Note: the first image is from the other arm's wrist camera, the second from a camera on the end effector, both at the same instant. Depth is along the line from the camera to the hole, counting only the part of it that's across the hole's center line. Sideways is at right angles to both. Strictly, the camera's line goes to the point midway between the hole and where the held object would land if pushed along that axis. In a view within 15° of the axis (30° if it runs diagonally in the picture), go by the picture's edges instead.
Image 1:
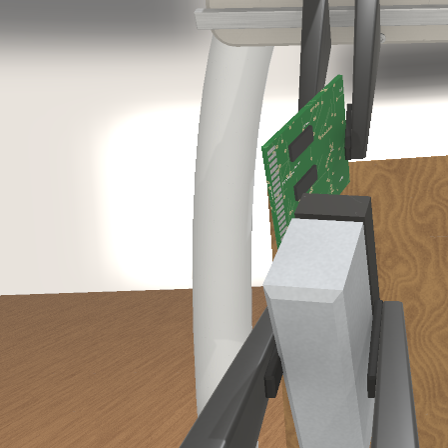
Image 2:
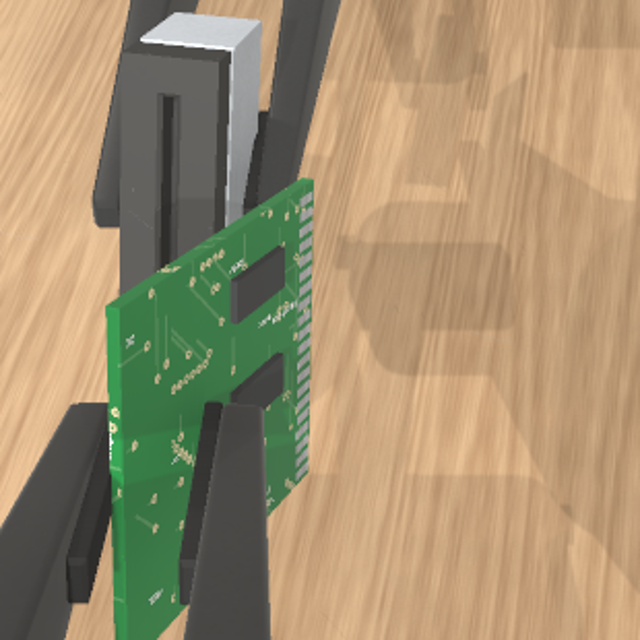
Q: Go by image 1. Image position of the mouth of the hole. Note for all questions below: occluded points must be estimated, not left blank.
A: [348, 286]
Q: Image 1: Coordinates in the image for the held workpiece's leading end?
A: [273, 209]
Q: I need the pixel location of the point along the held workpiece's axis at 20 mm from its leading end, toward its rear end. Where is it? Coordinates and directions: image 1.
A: [308, 170]
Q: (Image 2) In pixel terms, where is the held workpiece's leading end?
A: [306, 328]
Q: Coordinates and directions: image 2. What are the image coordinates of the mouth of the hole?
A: [166, 230]
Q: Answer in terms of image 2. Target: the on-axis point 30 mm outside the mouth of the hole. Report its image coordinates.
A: [99, 314]
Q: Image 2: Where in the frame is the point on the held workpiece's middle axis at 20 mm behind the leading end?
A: [231, 394]
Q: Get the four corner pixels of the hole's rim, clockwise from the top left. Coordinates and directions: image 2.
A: [161, 97], [176, 99], [170, 355], [157, 353]
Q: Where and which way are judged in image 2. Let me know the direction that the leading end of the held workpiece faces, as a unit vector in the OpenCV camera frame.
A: [0.43, -0.23, 0.87]
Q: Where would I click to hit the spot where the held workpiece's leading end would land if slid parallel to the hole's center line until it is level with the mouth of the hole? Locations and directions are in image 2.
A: [341, 249]
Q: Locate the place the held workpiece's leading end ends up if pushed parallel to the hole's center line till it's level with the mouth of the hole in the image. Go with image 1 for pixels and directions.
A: [239, 278]
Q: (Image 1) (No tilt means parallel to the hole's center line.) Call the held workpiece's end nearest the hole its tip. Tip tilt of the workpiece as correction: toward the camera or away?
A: As correction, the tip should be tilted 6° toward the camera.
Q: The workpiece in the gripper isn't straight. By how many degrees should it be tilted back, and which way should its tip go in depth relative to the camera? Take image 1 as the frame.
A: 6°, tip toward the camera
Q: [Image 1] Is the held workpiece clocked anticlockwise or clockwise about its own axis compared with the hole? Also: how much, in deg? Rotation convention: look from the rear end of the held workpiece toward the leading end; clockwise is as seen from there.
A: Anticlockwise, 2 degrees
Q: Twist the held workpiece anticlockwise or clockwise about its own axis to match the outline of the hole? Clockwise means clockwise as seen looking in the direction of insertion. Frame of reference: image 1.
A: Clockwise
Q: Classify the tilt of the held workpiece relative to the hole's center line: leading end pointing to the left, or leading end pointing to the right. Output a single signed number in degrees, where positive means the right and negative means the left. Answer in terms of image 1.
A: -13
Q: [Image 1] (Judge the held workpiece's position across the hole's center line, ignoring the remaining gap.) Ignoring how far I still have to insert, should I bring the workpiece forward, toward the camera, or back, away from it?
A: I should bring it forward.
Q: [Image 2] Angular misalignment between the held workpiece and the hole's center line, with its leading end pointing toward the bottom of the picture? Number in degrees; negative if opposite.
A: 1
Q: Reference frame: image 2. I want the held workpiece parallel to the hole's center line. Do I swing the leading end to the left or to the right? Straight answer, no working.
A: Left
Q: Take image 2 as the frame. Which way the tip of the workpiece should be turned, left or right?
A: It should be turned to the left.
